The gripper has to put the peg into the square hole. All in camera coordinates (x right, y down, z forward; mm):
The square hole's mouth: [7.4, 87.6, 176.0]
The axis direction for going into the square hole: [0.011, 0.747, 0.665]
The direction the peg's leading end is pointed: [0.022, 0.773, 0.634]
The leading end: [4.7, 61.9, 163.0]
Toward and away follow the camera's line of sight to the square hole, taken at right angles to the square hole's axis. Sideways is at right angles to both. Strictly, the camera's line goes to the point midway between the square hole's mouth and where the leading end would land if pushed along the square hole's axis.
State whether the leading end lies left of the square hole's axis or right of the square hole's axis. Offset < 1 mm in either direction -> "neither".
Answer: Left

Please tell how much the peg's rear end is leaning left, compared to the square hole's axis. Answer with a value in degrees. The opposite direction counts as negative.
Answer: 1

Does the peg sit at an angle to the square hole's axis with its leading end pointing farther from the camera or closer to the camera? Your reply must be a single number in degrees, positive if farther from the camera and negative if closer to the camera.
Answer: -2

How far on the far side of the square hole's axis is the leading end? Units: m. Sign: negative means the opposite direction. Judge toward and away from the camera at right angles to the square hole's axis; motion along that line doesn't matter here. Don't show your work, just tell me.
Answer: 0.0073
